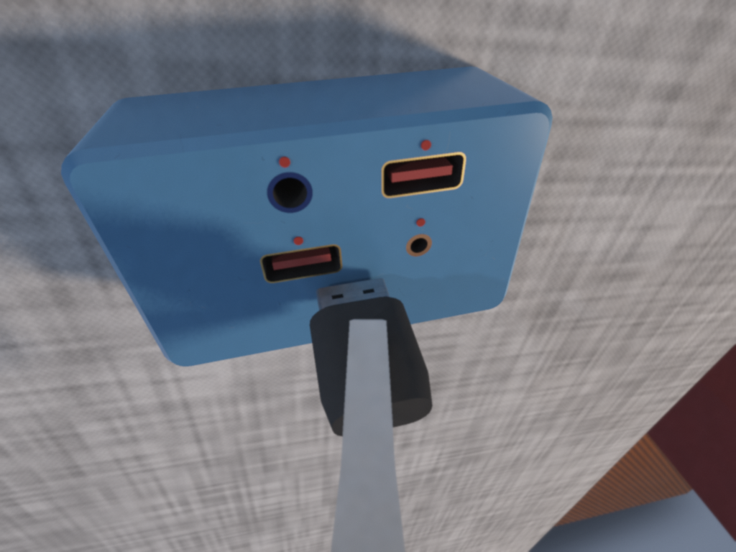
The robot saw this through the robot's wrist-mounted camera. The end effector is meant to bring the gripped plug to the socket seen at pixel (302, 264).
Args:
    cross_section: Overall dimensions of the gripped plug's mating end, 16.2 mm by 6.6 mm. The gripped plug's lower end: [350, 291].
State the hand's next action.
Swing the gripped plug's rear end 6° toward the camera, pivoting on its tip. Move the gripped plug 9 mm left and 10 mm toward the camera. Then slide it straight in.
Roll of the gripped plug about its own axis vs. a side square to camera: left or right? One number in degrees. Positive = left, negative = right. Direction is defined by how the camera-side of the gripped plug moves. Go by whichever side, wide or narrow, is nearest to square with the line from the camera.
-7
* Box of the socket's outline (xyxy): [260, 244, 341, 282]
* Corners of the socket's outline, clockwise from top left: [260, 256], [338, 244], [341, 270], [267, 282]
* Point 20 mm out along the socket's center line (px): [312, 328]
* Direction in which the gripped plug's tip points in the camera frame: [-0.22, -0.70, 0.68]
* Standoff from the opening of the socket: 2 mm
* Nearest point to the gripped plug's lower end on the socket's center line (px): [303, 269]
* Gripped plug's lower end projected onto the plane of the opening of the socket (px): [349, 286]
